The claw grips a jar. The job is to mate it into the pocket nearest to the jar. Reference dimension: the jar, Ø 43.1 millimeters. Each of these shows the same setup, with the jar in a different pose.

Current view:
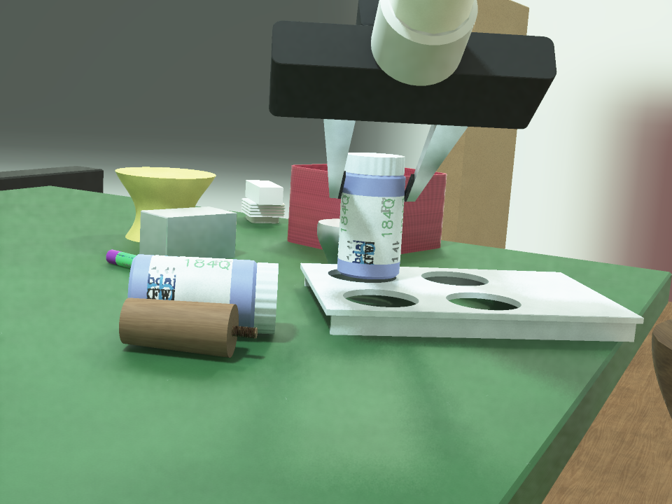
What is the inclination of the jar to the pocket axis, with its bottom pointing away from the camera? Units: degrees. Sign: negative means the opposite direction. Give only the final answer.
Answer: -1

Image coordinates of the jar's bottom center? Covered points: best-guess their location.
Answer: [368, 273]

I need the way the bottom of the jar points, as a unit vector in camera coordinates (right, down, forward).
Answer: [-0.05, 0.98, 0.17]

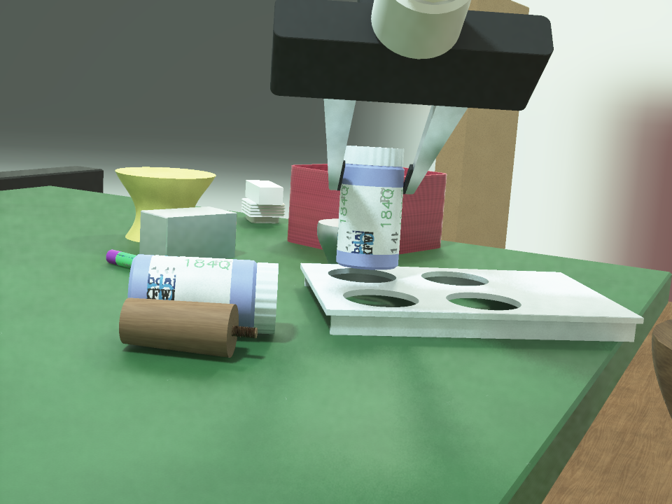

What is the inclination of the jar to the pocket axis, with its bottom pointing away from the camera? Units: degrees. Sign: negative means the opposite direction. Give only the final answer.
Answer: -4

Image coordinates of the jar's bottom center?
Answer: [366, 265]

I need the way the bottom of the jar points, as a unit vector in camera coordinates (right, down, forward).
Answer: [-0.06, 0.99, 0.11]

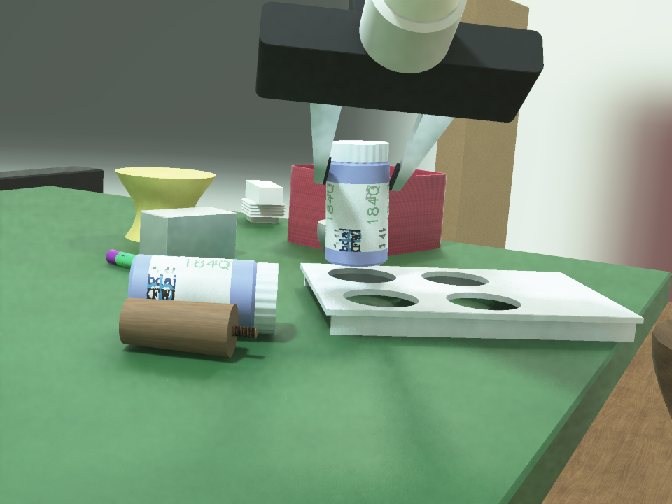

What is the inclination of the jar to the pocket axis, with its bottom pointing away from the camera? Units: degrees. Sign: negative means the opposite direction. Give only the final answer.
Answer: 0

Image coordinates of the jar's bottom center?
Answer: [356, 261]

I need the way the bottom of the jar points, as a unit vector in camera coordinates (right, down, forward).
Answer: [-0.02, 0.98, 0.18]

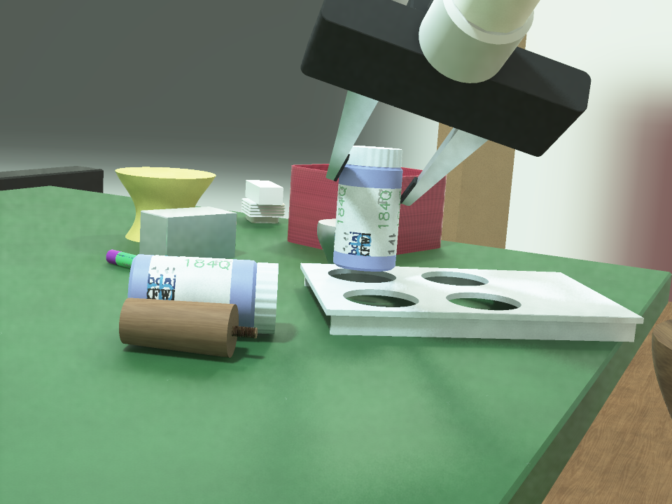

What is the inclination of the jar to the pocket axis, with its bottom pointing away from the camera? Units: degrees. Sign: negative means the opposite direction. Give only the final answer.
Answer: -2

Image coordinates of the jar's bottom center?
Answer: [363, 266]

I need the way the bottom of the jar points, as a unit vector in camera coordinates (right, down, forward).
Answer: [-0.07, 0.99, 0.14]

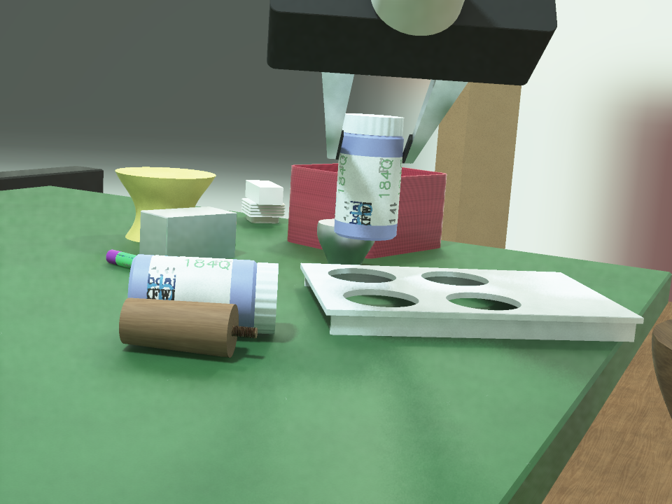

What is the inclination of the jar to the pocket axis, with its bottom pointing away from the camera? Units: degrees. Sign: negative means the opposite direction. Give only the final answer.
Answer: 0

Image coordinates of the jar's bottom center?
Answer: [364, 235]

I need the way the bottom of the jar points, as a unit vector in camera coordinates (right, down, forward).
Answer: [-0.07, 0.98, 0.18]

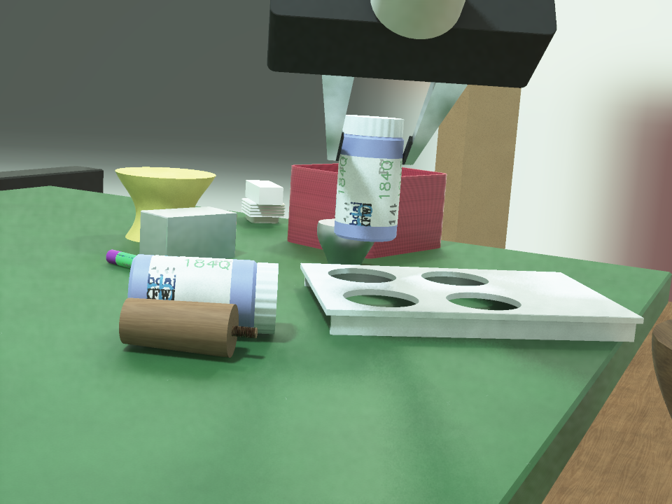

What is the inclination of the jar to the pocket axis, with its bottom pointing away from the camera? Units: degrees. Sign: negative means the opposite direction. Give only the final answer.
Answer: -1

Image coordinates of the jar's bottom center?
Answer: [364, 236]

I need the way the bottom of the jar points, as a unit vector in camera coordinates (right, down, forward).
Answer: [-0.07, 0.98, 0.17]

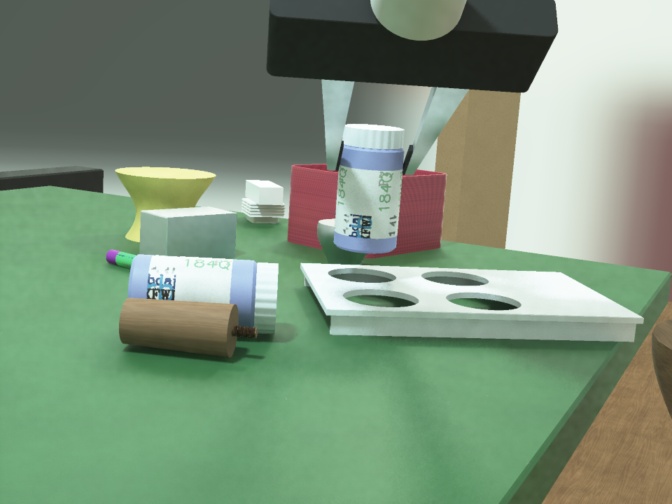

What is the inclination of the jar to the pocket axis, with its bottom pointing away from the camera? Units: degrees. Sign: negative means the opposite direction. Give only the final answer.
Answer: 2

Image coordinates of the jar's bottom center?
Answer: [364, 247]

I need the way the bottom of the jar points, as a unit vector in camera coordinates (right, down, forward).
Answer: [-0.07, 0.97, 0.22]

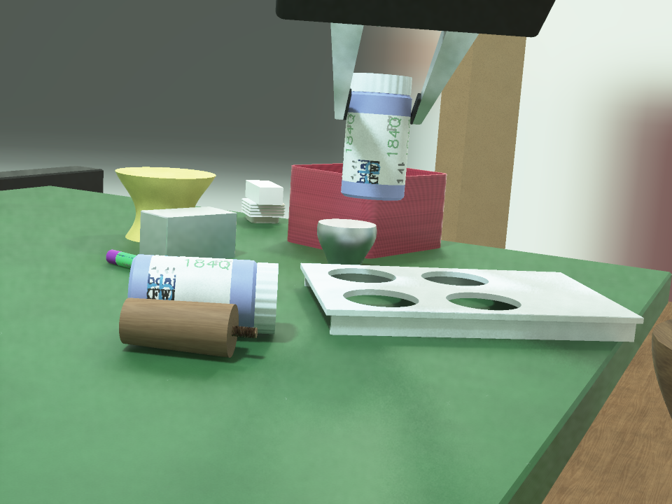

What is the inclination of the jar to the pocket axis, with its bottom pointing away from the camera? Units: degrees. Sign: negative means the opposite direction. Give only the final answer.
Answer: -2

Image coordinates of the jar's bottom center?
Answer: [372, 197]

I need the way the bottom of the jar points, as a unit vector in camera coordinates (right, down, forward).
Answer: [-0.07, 0.99, 0.14]
